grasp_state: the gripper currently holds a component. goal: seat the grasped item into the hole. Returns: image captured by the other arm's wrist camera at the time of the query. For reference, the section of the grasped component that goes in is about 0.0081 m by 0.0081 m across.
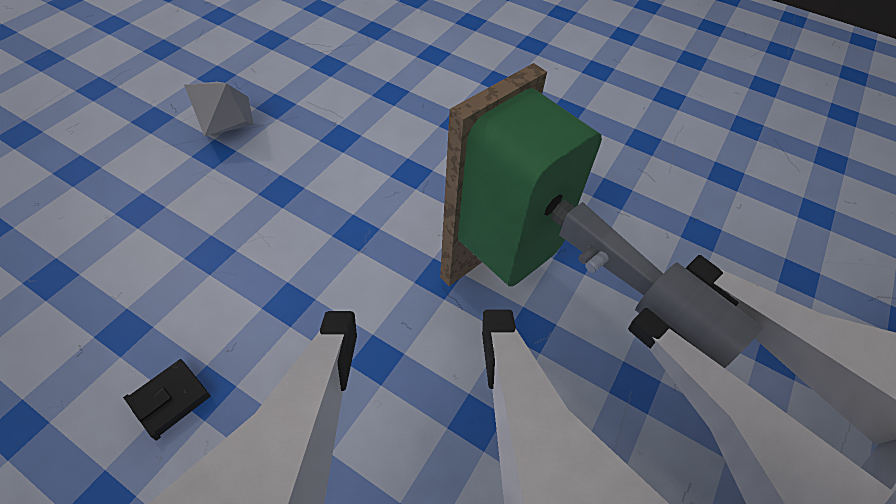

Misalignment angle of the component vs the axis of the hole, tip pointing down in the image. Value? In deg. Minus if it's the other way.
0

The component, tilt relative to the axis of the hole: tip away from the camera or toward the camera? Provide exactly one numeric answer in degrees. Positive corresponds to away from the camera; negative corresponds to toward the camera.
0
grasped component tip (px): (558, 209)
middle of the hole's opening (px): (553, 205)
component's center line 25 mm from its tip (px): (614, 253)
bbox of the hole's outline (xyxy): [545, 195, 562, 214]
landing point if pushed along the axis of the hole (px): (553, 205)
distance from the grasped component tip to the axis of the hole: 0 mm
